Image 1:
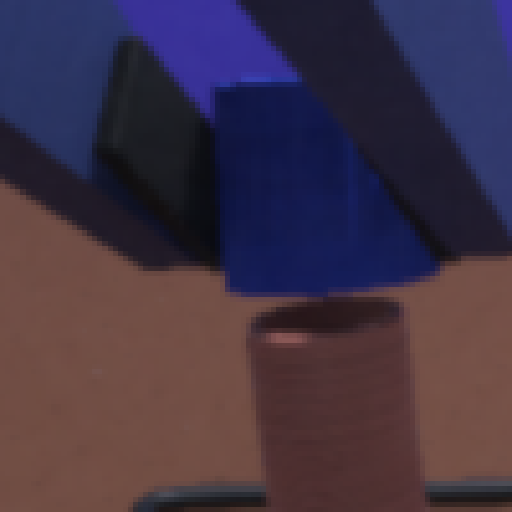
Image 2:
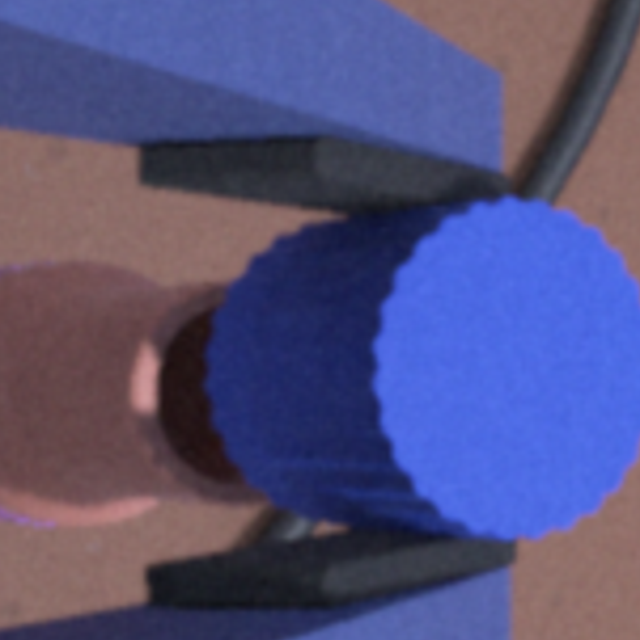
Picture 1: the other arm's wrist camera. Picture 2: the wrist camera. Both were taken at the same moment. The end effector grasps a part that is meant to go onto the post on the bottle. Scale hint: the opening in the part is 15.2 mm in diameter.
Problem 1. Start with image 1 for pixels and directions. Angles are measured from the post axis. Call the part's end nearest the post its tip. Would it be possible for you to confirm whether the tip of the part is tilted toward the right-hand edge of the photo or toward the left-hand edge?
It is tilted toward the left-hand edge.
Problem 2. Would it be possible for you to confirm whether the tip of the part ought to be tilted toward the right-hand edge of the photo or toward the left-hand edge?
It ought to be tilted toward the right-hand edge.
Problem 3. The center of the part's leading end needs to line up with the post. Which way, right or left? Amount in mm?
1.1 mm left
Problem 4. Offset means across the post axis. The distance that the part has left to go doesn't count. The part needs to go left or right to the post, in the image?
Left
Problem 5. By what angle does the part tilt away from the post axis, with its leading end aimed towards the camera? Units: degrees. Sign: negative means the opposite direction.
4
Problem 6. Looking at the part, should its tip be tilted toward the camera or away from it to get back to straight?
away
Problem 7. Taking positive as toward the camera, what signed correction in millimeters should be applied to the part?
+6.2 mm
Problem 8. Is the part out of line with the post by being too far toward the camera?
No
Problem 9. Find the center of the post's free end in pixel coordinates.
[325, 316]
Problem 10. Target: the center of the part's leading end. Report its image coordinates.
[333, 278]
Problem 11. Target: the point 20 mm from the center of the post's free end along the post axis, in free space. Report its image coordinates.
[304, 87]
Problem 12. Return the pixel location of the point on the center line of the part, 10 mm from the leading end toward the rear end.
[327, 168]
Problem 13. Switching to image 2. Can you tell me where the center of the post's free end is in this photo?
[246, 393]
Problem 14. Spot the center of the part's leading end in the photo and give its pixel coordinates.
[350, 371]
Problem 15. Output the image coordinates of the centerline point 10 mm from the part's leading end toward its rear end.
[440, 370]
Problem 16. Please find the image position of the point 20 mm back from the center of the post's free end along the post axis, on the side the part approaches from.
[402, 393]
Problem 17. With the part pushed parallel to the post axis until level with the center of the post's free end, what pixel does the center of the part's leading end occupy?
[337, 372]
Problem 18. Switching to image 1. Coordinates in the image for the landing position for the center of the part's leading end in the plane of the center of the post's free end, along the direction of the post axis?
[335, 298]
